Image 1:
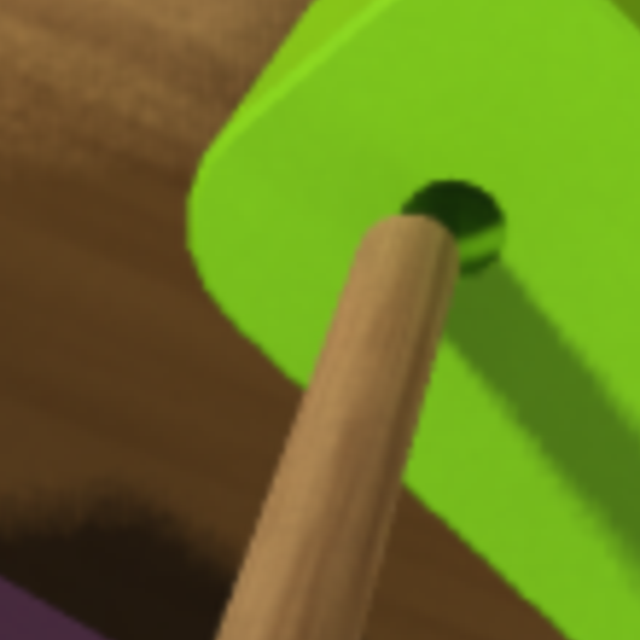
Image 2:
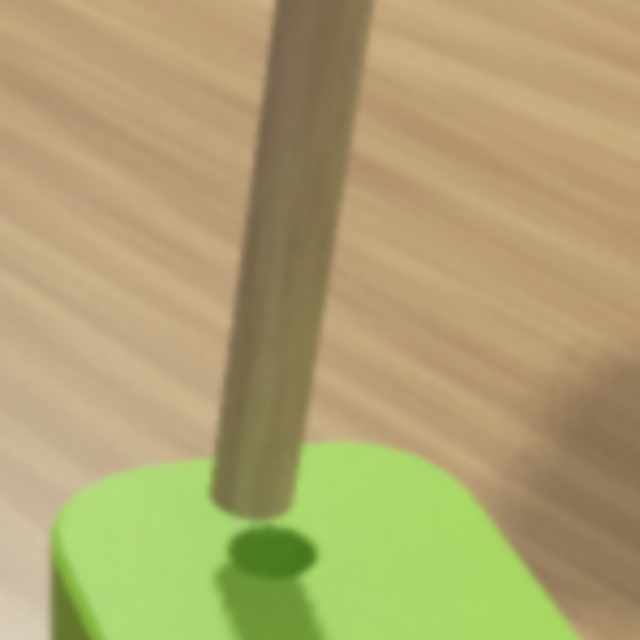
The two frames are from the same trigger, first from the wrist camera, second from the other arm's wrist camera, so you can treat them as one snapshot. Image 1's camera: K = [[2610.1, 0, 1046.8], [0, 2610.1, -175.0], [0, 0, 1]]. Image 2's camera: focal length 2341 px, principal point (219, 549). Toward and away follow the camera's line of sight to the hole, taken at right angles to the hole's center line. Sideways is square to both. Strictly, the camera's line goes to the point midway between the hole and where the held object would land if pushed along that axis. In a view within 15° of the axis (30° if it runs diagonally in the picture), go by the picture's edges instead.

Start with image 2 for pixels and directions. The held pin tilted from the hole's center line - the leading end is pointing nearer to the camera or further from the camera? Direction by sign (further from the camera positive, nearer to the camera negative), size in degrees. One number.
+1

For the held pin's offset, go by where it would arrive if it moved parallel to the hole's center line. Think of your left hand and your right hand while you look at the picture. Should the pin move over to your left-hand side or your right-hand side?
It should move over to the right-hand side.

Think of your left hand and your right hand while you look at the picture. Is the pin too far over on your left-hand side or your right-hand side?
It's too far over on the left-hand side.

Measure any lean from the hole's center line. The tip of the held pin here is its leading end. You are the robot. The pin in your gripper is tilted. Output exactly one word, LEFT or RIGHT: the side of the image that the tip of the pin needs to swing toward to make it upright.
RIGHT

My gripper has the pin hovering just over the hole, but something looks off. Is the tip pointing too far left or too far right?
Too far left.
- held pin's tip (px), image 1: (408, 260)
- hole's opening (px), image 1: (453, 230)
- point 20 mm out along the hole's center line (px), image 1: (365, 426)
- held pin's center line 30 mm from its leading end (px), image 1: (303, 592)
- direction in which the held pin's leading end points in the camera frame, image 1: [-0.10, -0.28, 0.96]
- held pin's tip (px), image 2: (251, 496)
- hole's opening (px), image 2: (272, 551)
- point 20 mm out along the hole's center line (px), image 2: (292, 256)
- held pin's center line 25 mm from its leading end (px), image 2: (307, 115)
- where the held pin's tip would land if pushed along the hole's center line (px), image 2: (248, 545)
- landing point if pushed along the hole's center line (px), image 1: (422, 230)

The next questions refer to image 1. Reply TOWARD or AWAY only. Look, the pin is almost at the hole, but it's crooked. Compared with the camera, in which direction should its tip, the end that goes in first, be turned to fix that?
TOWARD
